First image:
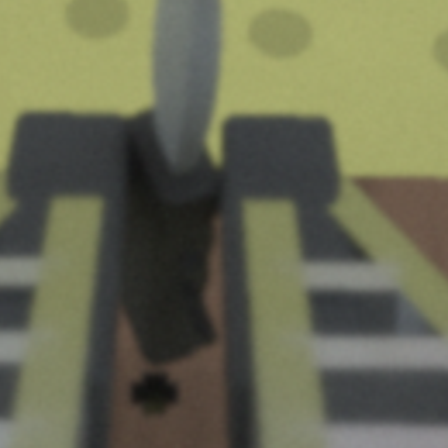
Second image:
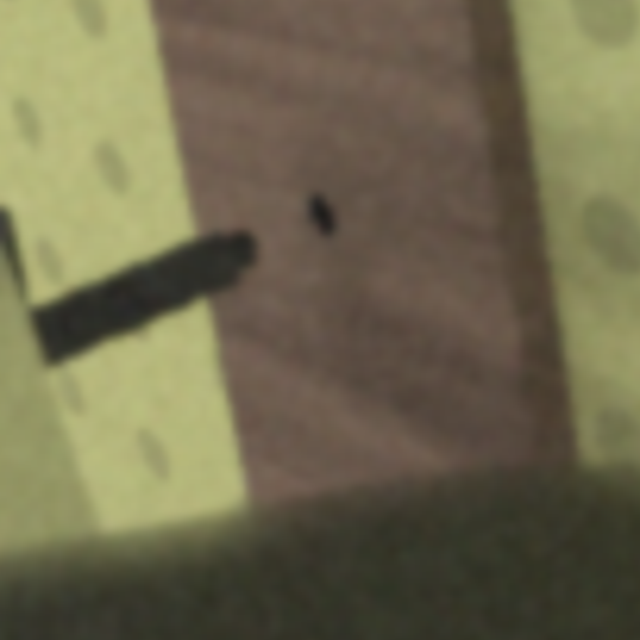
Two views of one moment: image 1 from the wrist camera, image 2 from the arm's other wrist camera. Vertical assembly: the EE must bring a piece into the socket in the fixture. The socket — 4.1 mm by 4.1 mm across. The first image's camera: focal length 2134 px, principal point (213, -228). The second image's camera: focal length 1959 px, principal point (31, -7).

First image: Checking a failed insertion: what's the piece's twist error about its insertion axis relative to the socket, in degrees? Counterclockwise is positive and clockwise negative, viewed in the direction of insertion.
21.9°
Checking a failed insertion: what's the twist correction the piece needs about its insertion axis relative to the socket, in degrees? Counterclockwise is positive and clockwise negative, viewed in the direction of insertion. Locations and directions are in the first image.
-21.9°
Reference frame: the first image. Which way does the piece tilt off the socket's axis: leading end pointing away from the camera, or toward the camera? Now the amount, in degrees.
away, 6.9 degrees
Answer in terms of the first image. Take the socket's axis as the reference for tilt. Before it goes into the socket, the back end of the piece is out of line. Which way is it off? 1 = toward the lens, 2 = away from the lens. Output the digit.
1
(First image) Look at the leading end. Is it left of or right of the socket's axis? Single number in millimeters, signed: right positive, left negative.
0.0
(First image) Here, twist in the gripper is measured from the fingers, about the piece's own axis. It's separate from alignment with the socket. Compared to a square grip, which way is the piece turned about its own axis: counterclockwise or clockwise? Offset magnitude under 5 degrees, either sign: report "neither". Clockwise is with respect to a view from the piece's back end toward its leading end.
counterclockwise
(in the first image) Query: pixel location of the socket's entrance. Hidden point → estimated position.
(154, 392)
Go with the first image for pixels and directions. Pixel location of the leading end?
(154, 342)
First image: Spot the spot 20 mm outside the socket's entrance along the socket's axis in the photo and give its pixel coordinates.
(155, 261)
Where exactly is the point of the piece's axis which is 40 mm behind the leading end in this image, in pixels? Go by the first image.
(181, 93)
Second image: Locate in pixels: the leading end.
(251, 245)
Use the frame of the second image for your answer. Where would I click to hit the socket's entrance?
(321, 214)
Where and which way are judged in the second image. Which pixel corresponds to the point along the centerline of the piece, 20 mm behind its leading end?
(77, 321)
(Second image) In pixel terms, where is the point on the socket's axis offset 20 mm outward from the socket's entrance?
(142, 291)
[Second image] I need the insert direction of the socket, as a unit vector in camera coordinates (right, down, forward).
[0.85, -0.29, 0.44]
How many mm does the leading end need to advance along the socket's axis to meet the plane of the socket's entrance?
8.2 mm
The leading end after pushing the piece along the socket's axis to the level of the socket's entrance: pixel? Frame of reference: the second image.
(322, 214)
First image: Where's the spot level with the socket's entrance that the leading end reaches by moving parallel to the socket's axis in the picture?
(154, 393)
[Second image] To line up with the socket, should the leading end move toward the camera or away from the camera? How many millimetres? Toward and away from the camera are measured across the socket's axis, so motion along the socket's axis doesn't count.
away, 0.1 mm
